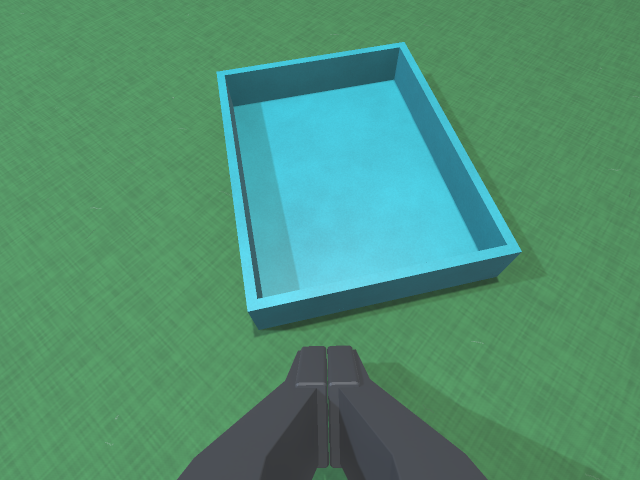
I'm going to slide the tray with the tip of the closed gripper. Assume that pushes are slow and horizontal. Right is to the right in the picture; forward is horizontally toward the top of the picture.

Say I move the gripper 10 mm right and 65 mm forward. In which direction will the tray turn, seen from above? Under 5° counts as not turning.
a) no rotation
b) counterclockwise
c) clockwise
a

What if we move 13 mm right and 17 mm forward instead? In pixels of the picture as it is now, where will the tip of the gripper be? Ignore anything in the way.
(361, 329)
